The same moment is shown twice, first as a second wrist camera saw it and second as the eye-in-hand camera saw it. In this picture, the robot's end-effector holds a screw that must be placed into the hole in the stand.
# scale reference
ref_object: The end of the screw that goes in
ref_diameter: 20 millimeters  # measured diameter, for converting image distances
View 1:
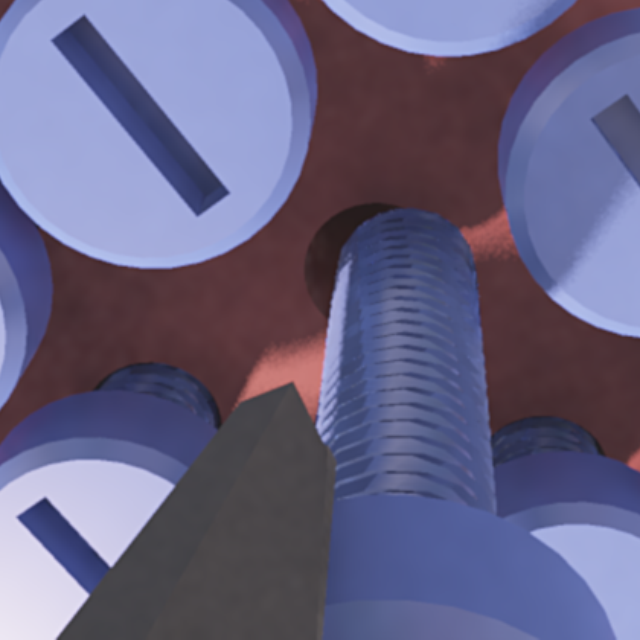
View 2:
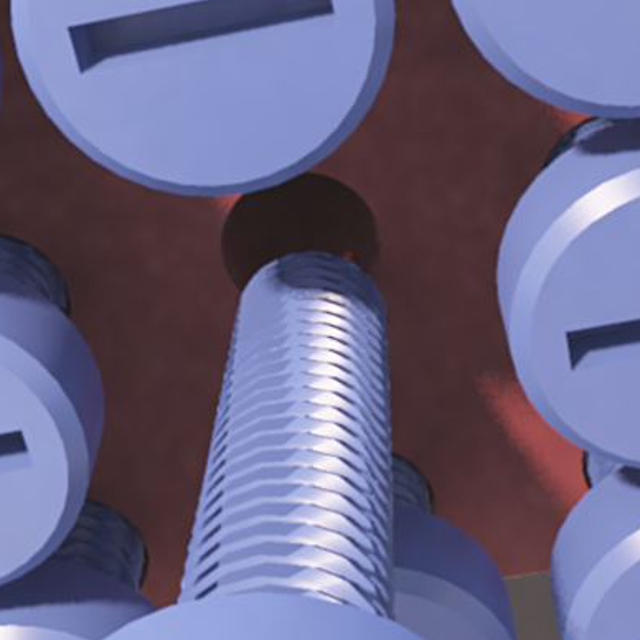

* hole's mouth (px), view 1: (376, 271)
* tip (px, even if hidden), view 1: (407, 270)
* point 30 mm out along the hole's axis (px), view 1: (372, 356)
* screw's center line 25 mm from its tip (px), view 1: (404, 351)
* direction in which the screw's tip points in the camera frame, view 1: [0.02, -0.34, 0.94]
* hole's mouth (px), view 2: (300, 245)
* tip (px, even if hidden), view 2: (312, 317)
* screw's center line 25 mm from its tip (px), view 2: (304, 410)
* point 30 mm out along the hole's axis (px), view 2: (296, 352)
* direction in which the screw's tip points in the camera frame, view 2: [0.02, -0.37, 0.93]
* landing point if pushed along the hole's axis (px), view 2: (313, 285)
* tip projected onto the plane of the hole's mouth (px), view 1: (407, 246)

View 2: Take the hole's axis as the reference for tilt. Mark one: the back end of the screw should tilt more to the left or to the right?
right

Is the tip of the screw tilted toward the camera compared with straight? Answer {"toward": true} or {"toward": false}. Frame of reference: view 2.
{"toward": false}

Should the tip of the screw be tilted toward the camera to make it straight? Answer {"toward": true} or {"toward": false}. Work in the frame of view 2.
{"toward": true}

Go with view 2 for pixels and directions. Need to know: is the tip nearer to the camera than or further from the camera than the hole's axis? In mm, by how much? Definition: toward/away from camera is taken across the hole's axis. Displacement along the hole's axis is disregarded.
5.8 mm further

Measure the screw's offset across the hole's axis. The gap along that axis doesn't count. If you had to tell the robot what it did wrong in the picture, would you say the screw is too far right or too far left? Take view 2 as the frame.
I'd say it's too far right.

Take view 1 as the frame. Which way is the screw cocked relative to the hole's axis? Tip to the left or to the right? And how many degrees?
1.1° right
